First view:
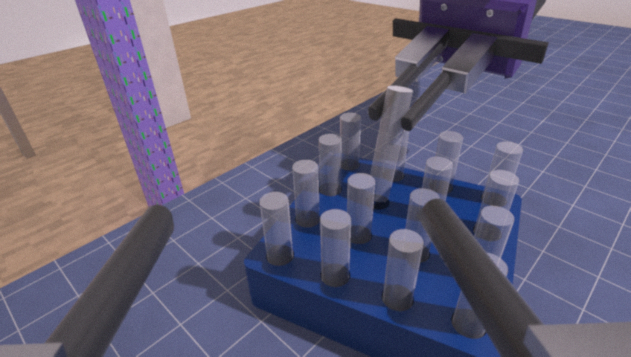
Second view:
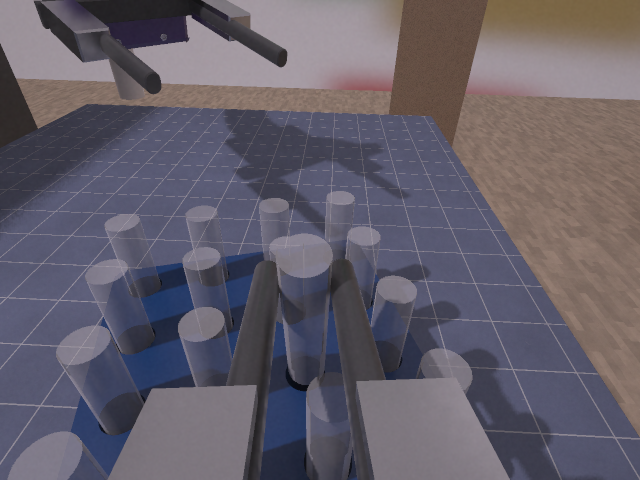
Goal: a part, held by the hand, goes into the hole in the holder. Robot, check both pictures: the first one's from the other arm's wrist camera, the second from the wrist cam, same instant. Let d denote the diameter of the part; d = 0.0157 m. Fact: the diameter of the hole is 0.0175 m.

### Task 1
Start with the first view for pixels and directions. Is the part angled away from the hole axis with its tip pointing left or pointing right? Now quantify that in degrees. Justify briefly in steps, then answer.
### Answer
Tip at [377, 197]
50 mm back along its center line: [391, 130]
If it were straight, that would be at [382, 135]
The difference has a component of 8.6 px right
At about 1.58 px/mm, that's 8.6 / 1.58 = 5.4 mm
Its top leans asin(5.4 / 50) = 6° that way, so its tip points left
Answer: 6° left

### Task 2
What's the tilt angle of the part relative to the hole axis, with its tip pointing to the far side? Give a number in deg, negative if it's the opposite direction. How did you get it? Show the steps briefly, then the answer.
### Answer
If it were straight, the part would be seen about 52° from end-on
It's seen about 63° from end-on
Its top leans 63 - 52 = 11° to the far side, so its tip points to the near side
Answer: -11
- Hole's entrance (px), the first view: [377, 201]
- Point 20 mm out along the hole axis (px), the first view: [379, 179]
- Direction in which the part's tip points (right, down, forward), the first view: [-0.11, 0.89, 0.44]
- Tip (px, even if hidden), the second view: [306, 367]
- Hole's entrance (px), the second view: [305, 372]
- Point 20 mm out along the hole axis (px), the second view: [305, 344]
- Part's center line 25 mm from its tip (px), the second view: [305, 341]
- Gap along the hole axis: 3.9 mm
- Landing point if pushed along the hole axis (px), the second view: [306, 372]
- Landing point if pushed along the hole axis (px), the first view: [376, 201]
